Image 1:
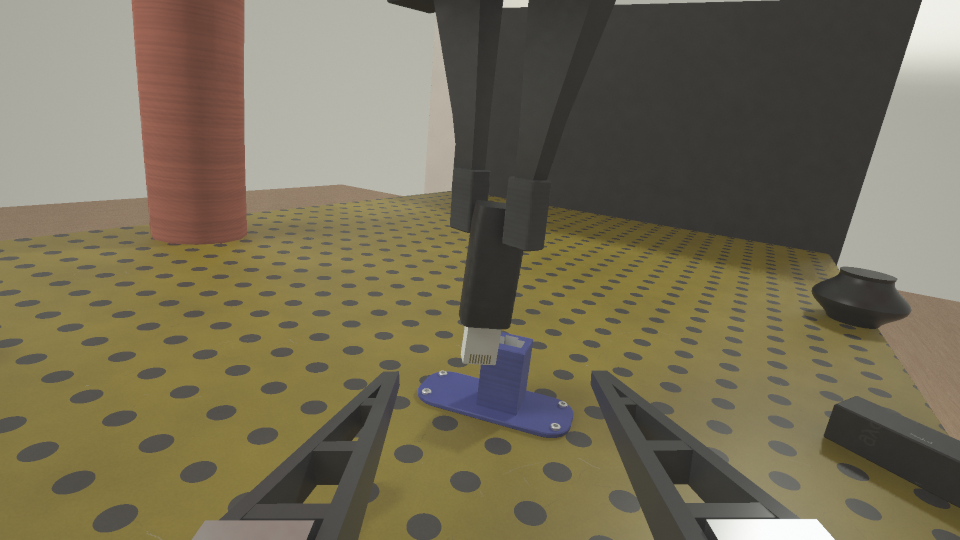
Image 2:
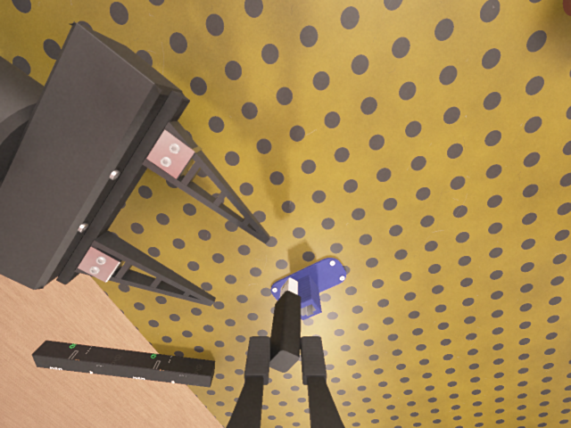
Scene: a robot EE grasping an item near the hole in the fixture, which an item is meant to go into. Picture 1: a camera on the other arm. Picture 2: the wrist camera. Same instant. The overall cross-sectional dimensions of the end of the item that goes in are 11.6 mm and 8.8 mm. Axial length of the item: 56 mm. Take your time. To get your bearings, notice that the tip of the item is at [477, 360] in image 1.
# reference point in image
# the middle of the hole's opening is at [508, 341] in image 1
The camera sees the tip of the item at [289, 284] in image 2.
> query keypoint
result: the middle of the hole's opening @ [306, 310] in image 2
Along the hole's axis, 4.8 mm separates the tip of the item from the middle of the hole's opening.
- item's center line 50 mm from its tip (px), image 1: [499, 223]
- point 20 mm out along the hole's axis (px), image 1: [514, 296]
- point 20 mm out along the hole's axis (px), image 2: [308, 332]
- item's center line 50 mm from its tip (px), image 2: [284, 351]
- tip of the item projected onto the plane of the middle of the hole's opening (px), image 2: [289, 280]
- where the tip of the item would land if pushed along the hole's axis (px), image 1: [476, 372]
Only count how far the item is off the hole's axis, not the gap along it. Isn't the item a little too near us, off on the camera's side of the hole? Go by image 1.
Yes
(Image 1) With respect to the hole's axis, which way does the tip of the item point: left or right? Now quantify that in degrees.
left, 2.5 deg
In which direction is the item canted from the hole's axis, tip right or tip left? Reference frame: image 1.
left
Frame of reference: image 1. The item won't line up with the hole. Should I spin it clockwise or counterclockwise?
Spin it 27.6° clockwise.
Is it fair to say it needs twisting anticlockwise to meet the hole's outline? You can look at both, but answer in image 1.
No
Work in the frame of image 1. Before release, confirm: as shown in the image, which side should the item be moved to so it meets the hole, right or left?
Right
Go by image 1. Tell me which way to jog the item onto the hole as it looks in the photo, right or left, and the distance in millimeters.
Right, 11.0 millimeters
